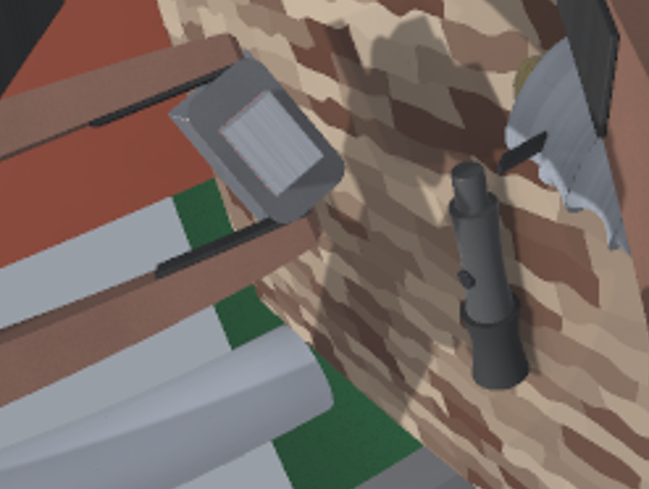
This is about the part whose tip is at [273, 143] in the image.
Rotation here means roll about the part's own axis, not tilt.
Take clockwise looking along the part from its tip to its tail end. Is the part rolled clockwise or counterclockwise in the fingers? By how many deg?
counterclockwise, 17.3 deg
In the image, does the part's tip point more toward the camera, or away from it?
toward
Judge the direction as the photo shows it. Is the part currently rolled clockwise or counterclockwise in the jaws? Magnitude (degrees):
counterclockwise, 17.3 deg
